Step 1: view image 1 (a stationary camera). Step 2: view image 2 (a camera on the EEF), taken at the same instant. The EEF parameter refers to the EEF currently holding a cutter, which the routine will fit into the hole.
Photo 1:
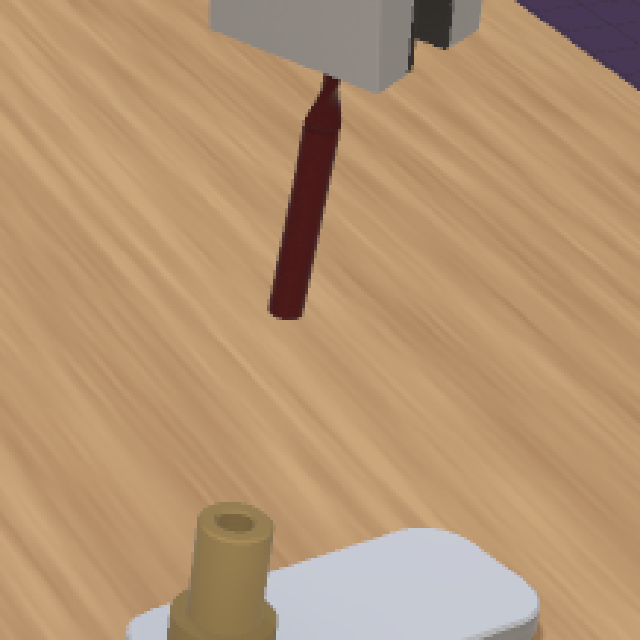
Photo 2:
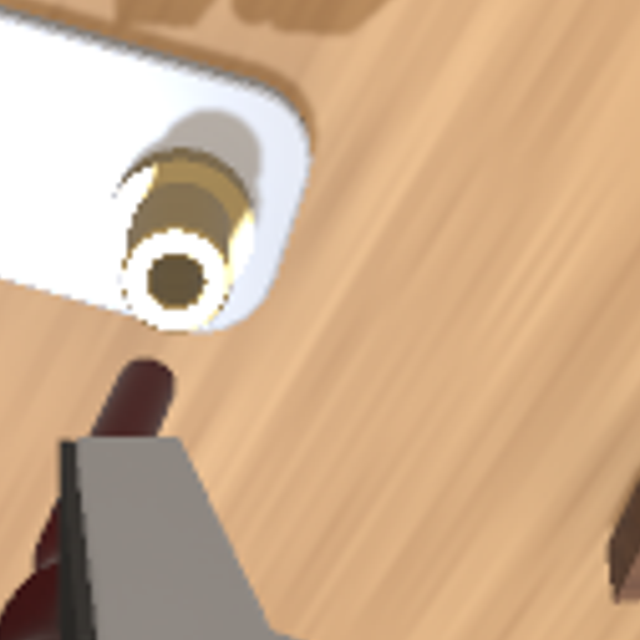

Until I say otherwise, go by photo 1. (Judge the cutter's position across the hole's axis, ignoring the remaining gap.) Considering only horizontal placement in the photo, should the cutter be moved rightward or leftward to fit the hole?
It should be moved leftward.
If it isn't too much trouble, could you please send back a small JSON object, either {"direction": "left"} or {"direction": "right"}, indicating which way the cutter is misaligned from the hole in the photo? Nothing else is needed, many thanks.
{"direction": "right"}
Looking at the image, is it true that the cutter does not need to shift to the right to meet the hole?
Yes
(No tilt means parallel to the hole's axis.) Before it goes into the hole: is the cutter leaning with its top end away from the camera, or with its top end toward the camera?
away
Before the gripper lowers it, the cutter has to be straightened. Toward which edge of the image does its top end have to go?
Left
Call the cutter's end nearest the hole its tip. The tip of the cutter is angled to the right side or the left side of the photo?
It is angled to the left side.
